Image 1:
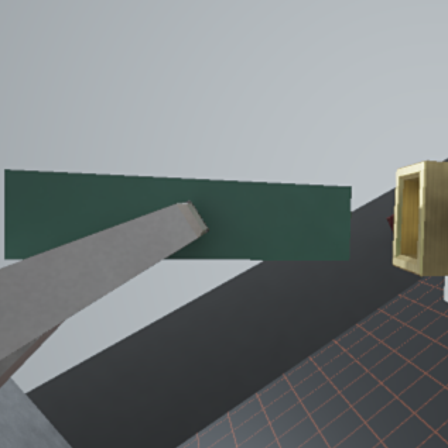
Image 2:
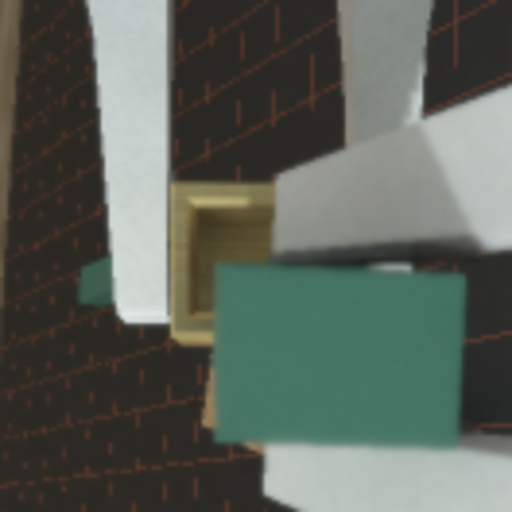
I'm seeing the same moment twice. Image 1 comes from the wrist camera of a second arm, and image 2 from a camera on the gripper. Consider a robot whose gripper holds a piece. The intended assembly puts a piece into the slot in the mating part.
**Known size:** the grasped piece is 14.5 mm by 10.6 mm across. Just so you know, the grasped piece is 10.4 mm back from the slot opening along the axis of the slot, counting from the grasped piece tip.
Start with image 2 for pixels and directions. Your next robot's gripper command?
Swing the piece's rear end 6 deg up in the image, pivoting on its leading end. Twist it 2 deg counterclockwise, as seen from its rear end. Shift the piece 1 mm left and 7 mm up in the image. Then slide it straight in.
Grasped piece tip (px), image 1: x=348, y=221
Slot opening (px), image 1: x=407, y=217
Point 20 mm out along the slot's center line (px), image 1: x=303, y=213
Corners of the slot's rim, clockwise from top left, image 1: x=399, y=179, x=419, y=175, x=415, y=260, x=396, y=254
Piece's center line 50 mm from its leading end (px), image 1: x=55, y=214
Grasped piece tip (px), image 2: x=283, y=314
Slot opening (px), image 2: x=266, y=258
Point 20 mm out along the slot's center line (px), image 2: x=274, y=237
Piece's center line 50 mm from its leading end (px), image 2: x=333, y=352
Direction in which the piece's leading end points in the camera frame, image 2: [-0.05, -0.06, 1.00]
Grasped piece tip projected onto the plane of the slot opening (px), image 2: x=279, y=319
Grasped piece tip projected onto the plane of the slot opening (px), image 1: x=396, y=223
